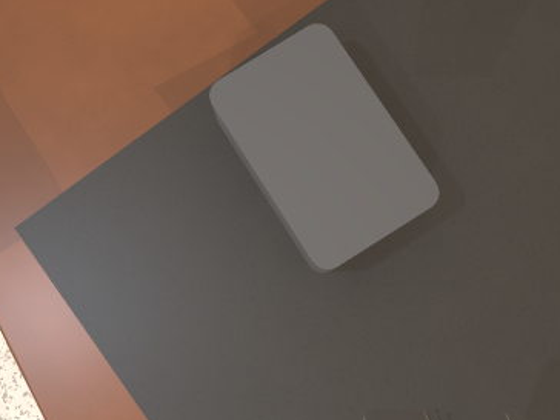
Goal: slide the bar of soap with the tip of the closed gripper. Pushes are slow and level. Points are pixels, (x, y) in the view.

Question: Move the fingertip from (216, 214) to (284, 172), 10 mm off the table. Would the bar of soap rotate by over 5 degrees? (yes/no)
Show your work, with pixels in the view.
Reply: In the view, it goes mostly right.
The center of mass is at (320, 151).
The push's line passes through the center of mass.
Pushing right, through the center of mass, slides it with almost no turn.
Answer: no
